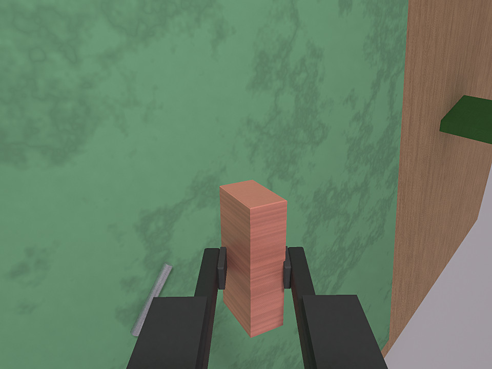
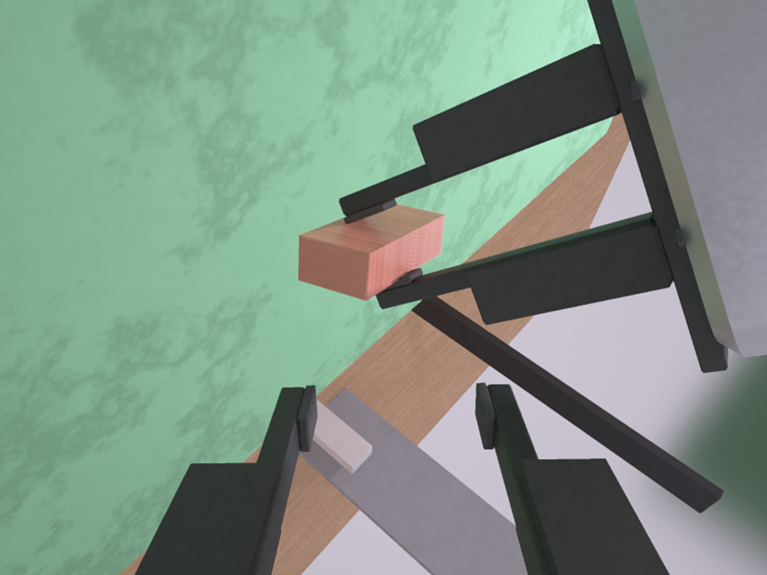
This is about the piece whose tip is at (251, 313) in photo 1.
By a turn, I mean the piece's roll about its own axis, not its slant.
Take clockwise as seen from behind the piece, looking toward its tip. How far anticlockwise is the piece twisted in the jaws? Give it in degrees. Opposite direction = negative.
28.7
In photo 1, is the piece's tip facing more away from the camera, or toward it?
away
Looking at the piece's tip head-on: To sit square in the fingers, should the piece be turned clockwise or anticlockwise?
anticlockwise
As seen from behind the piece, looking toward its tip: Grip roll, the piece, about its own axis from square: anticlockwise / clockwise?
anticlockwise
